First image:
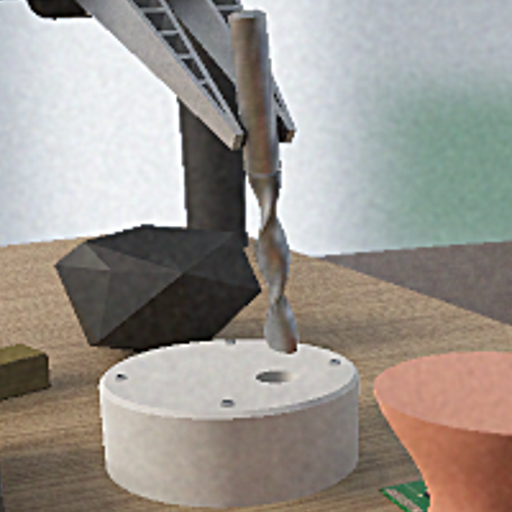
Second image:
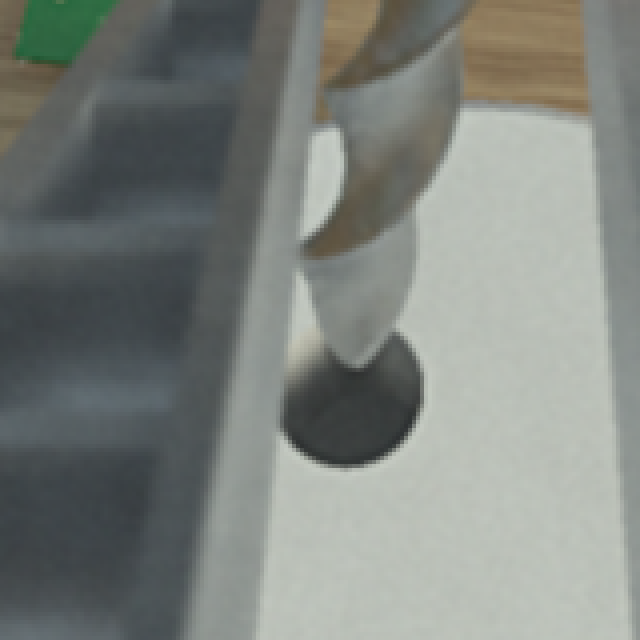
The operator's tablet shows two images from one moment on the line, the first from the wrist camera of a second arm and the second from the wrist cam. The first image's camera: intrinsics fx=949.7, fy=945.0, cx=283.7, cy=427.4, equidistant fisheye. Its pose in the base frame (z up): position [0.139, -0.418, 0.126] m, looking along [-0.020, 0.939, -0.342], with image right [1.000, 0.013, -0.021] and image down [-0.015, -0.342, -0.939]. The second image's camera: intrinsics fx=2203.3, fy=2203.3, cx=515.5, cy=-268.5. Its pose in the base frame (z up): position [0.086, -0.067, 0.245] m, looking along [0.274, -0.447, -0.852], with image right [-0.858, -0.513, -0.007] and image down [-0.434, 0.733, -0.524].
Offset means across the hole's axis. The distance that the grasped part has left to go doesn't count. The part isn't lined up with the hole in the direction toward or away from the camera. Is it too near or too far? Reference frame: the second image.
Too far

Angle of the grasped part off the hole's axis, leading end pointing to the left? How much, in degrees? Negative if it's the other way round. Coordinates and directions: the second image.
12

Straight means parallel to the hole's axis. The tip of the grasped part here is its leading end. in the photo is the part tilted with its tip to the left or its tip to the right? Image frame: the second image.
left

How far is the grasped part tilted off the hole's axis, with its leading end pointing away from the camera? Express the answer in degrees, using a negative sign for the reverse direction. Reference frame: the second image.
-6
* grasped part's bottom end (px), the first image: (282, 348)
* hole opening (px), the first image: (276, 376)
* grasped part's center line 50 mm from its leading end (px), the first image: (267, 208)
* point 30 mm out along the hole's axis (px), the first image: (274, 291)
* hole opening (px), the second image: (348, 390)
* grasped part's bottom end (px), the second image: (341, 312)
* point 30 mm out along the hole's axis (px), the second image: (323, 295)
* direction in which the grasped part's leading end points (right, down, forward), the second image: [-0.16, 0.64, 0.75]
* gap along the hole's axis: 10.9 mm
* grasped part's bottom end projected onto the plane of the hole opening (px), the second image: (350, 345)
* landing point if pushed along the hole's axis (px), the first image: (283, 379)
